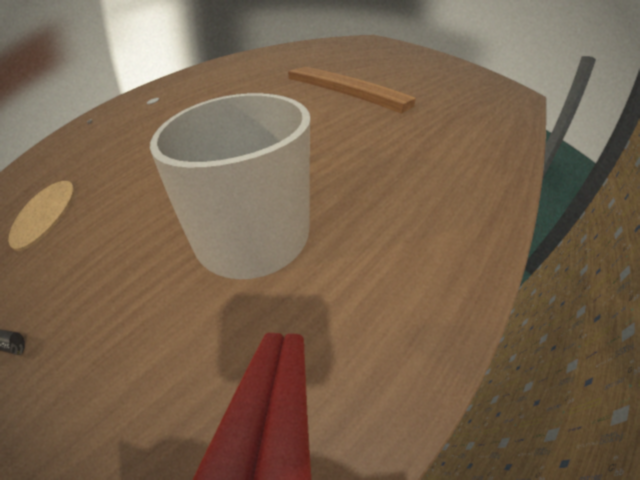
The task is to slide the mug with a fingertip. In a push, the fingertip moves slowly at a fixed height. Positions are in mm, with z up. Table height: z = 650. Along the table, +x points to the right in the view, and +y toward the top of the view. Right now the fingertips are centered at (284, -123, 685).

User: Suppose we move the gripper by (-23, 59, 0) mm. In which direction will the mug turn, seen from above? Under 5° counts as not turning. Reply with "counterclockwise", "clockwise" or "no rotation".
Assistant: no rotation

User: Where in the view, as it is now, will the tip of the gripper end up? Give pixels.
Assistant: (247, 220)
